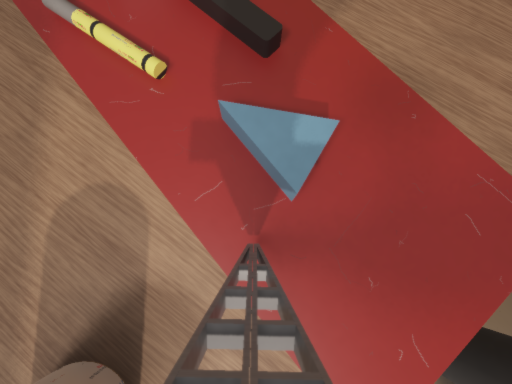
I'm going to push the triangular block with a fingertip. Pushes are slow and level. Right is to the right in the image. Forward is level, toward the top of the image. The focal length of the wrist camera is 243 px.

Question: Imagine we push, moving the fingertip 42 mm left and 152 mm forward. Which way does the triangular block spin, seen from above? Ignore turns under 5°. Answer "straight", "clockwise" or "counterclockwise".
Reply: straight
